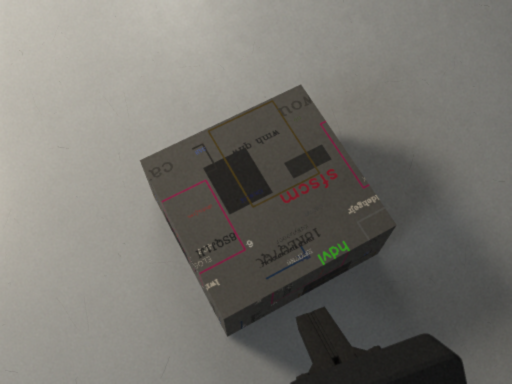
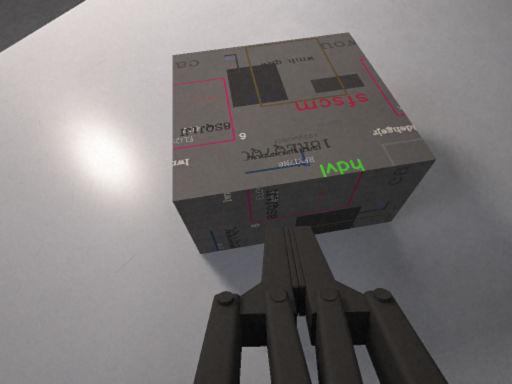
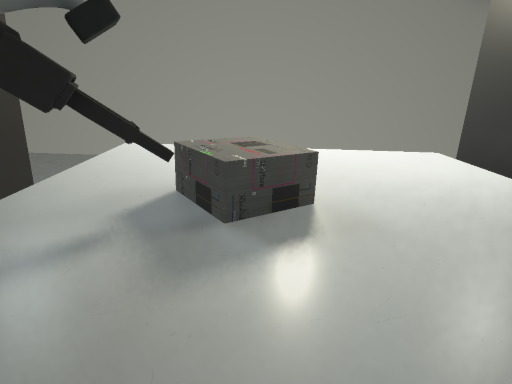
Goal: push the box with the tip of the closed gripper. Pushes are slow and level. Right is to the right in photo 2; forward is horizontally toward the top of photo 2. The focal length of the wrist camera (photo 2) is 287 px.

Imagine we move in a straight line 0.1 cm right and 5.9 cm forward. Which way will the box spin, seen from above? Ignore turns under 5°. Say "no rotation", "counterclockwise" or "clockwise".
no rotation

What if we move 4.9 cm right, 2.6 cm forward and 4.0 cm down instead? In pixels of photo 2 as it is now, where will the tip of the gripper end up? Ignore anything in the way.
(362, 226)

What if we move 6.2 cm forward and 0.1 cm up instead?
(281, 137)

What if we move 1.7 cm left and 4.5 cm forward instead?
(251, 163)

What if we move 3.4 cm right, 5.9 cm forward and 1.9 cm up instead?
(349, 115)
